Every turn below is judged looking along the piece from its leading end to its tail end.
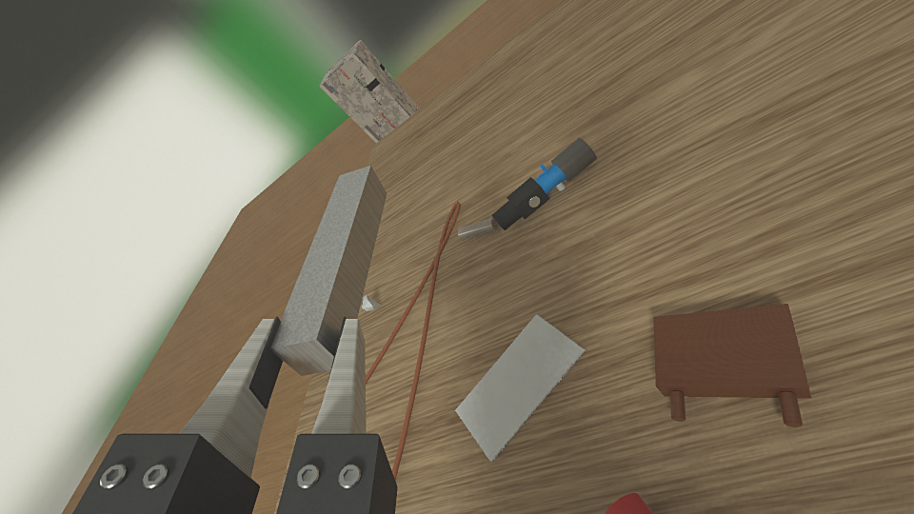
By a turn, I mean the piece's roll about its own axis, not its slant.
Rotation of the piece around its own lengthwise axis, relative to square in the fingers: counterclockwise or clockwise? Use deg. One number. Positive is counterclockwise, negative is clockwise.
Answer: -19.6
